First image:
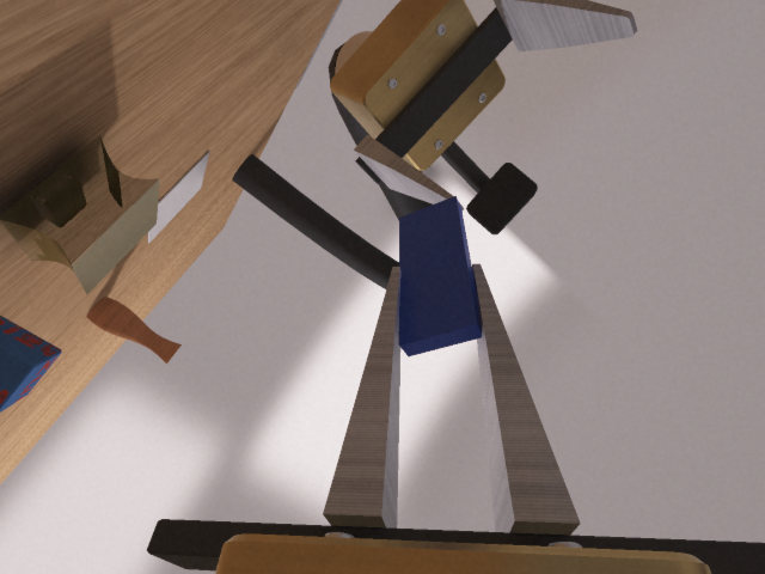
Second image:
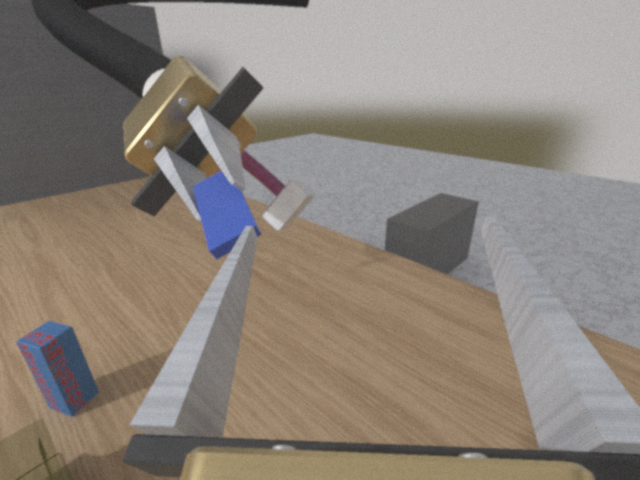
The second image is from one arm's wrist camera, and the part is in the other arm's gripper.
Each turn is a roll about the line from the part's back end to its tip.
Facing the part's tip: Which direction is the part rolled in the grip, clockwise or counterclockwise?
Clockwise
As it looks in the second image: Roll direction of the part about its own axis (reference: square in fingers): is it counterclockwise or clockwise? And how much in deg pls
Clockwise, 21°
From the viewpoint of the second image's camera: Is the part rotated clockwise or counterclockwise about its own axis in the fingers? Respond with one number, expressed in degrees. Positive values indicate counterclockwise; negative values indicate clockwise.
-21
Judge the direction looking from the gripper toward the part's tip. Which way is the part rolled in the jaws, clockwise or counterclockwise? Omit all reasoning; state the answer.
Counterclockwise
